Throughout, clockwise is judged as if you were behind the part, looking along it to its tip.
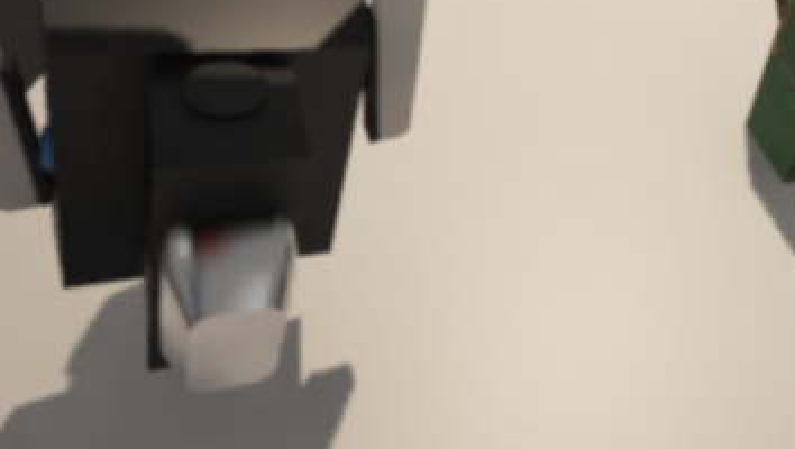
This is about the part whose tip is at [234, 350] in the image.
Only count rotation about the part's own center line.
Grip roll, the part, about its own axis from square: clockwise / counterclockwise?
counterclockwise
